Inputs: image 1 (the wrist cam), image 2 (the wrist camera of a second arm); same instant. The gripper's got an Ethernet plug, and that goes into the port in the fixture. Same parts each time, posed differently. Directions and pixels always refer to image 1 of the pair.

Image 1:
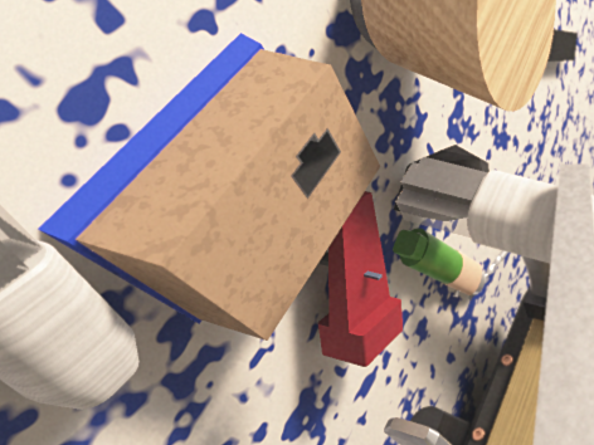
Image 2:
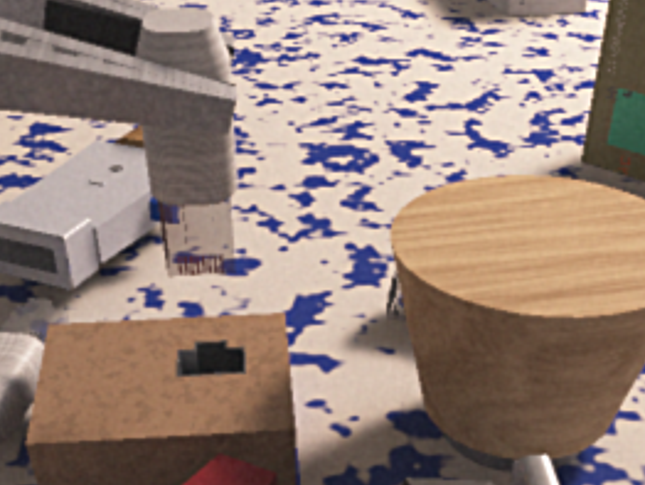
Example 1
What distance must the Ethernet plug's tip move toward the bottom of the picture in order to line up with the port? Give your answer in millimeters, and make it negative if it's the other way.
0
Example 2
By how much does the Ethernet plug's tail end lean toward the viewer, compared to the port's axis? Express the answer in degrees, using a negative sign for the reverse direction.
0.0
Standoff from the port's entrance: 22 mm

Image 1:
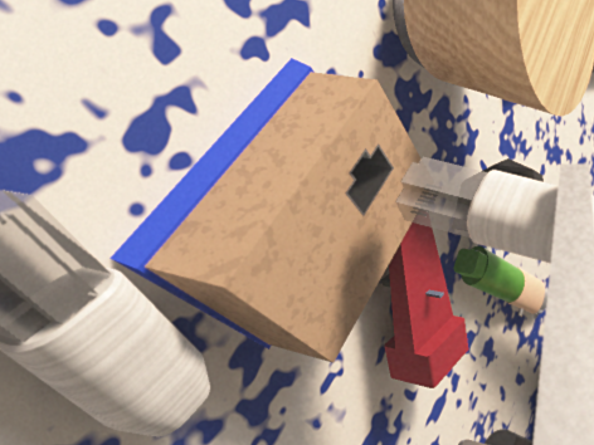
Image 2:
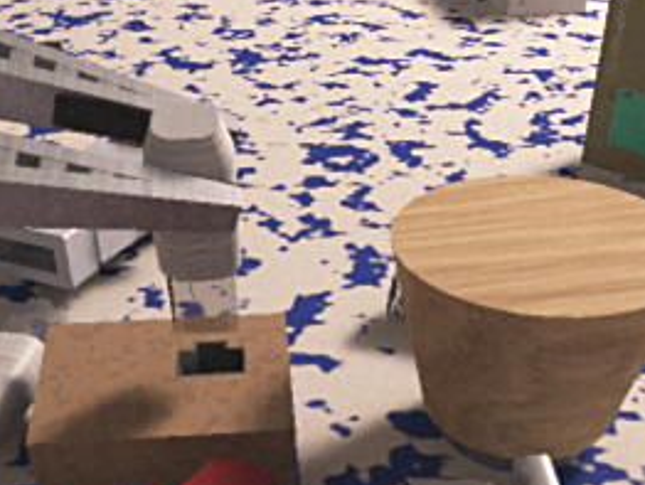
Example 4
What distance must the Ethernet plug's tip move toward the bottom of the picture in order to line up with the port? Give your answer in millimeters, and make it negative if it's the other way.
0
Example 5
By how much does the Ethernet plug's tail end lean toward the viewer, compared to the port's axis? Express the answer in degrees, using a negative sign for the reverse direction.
-6.7
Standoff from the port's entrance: 10 mm

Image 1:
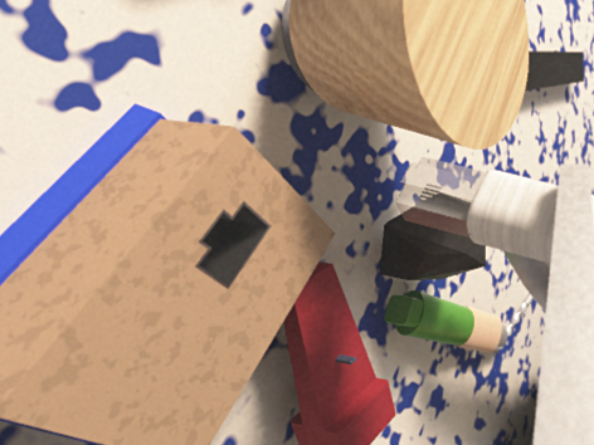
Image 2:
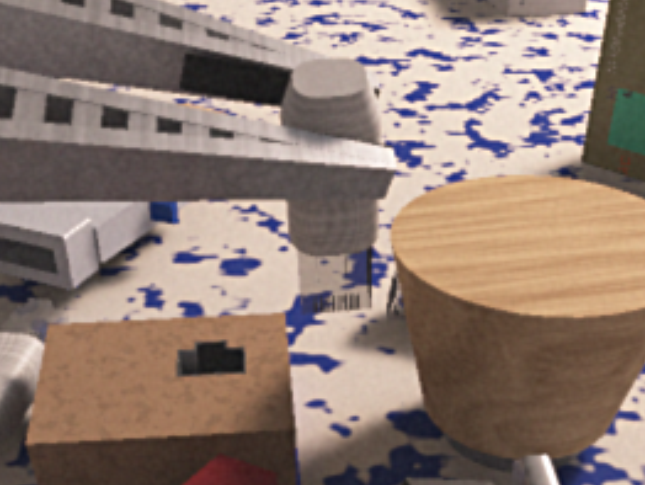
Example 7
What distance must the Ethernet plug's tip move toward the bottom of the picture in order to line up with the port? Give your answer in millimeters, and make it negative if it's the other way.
15
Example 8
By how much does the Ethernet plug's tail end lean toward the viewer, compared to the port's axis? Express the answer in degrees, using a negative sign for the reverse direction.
-6.5
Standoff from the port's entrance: 20 mm
